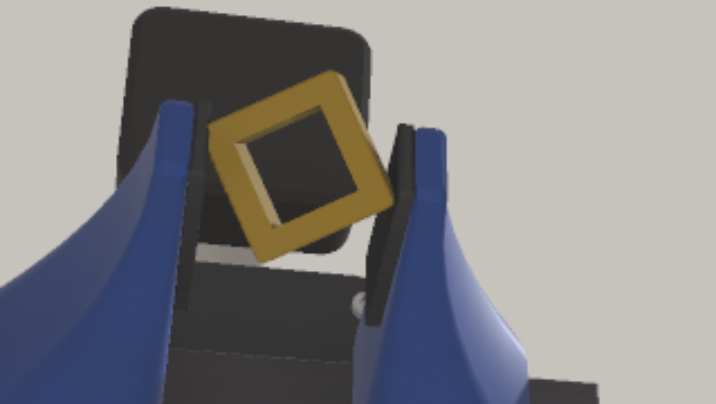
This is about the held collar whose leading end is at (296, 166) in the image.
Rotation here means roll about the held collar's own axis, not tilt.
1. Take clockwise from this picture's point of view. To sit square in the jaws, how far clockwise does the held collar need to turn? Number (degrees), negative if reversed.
30
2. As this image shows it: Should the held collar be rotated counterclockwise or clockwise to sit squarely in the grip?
clockwise
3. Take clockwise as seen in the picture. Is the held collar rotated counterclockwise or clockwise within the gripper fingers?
counterclockwise
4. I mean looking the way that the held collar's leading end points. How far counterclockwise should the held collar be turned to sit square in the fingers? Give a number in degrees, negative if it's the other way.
30
